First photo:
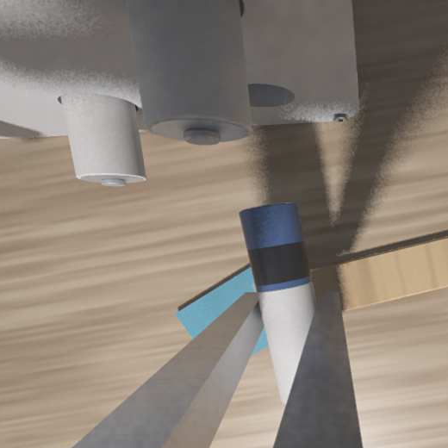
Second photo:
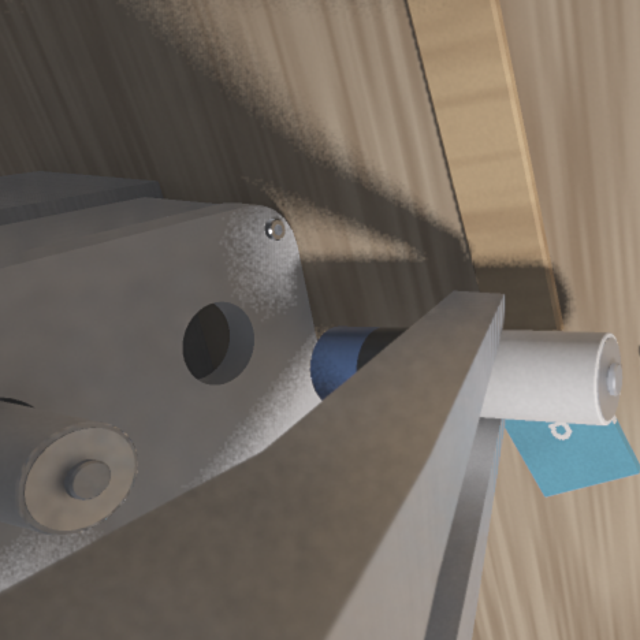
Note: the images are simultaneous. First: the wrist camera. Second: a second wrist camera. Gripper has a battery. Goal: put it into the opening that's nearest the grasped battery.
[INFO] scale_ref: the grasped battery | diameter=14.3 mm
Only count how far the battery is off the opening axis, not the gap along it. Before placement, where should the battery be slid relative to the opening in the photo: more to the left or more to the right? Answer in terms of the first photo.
It should be slid more to the right.
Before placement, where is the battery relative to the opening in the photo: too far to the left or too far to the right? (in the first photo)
It's too far to the left.
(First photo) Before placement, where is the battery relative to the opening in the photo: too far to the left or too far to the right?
It's too far to the left.
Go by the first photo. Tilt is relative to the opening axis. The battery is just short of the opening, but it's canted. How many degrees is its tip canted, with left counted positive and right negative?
+6°
